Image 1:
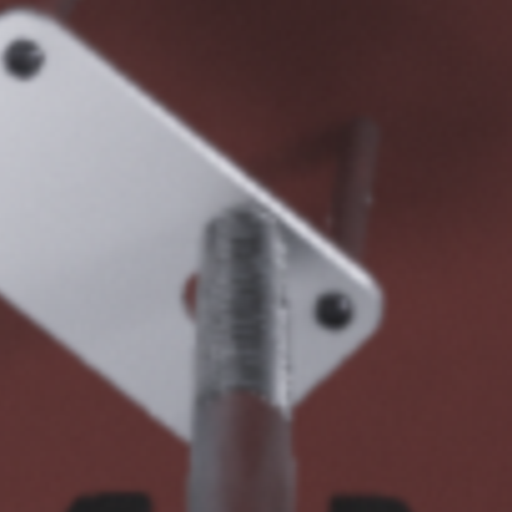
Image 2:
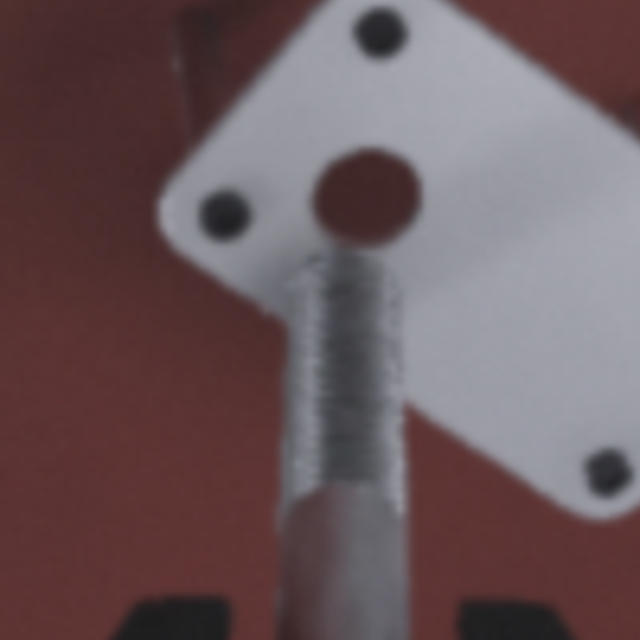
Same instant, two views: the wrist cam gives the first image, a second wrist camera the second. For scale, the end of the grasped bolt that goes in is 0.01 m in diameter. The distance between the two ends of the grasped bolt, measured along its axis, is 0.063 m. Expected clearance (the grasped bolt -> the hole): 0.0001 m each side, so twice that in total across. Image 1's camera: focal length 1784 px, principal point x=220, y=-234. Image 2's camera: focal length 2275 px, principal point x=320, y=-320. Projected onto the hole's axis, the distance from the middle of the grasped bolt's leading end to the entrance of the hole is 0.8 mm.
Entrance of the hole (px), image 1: x=224, y=301
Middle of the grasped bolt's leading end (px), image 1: x=242, y=241
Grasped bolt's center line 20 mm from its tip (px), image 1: x=241, y=348
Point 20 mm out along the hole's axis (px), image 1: x=196, y=415
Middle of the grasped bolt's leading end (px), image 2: x=344, y=293
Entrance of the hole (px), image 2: x=367, y=199
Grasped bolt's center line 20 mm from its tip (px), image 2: x=343, y=428
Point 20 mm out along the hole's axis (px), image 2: x=402, y=319
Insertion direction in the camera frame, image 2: [-0.13, -0.27, 0.96]
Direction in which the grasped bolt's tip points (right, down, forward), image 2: [0.01, -0.30, 0.95]
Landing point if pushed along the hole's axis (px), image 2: x=343, y=288
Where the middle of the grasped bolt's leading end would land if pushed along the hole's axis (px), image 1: x=243, y=238

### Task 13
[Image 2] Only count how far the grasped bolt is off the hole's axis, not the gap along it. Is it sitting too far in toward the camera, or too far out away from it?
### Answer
Too far out away from it

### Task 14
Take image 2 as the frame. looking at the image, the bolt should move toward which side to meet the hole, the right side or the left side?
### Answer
the right side

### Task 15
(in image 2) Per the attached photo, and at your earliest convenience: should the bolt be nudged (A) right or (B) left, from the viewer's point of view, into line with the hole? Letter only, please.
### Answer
A

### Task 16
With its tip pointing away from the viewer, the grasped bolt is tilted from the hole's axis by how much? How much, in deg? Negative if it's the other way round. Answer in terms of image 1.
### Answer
3

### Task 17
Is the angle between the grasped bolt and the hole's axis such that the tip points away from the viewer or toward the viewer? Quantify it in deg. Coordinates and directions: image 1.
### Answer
3° away
